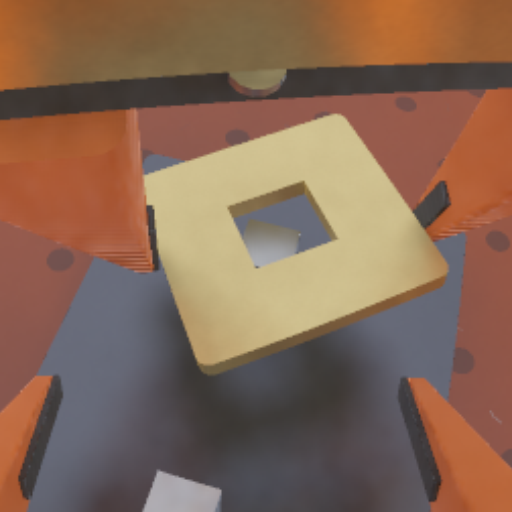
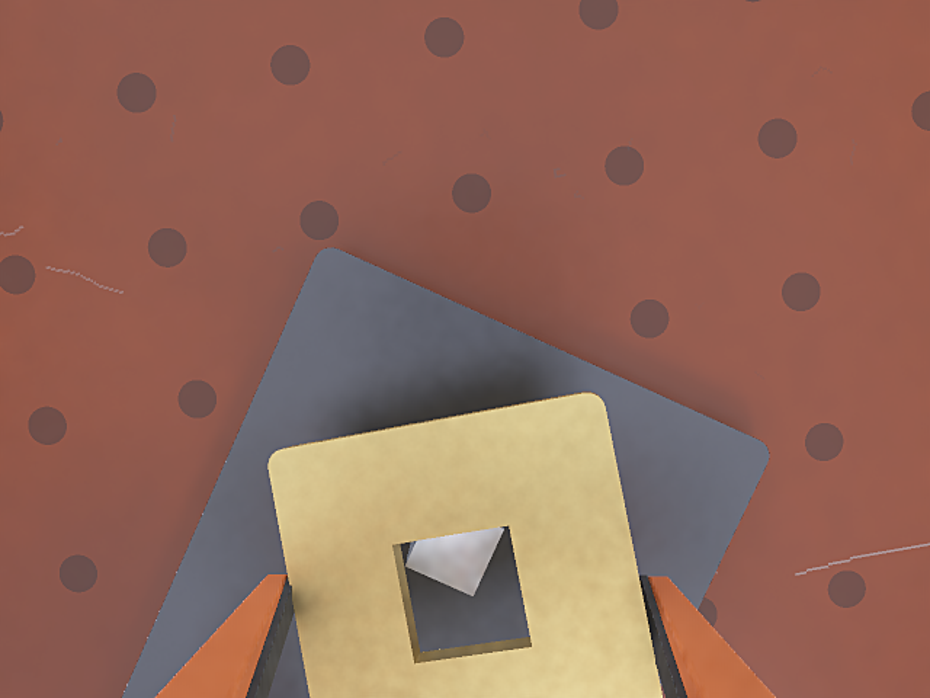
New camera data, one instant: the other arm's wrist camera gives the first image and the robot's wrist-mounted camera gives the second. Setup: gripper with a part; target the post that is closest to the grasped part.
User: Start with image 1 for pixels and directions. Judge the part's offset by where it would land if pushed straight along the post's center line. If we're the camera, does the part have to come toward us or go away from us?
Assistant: away from us

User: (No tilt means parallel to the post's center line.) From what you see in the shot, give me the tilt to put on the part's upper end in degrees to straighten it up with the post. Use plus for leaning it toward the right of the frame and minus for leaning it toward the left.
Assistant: 8.8°

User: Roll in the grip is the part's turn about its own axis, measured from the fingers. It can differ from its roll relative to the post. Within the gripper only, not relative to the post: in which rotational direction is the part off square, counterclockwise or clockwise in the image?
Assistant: Counterclockwise

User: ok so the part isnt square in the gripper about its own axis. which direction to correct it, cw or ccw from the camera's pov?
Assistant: cw

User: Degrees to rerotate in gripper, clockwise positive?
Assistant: +11.3°

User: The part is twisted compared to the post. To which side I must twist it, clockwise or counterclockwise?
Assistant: Clockwise

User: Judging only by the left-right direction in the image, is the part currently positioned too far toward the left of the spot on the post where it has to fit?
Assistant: No

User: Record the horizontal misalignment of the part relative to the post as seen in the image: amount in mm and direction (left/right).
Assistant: 2.7 mm right

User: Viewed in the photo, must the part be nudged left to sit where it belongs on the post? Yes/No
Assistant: Yes
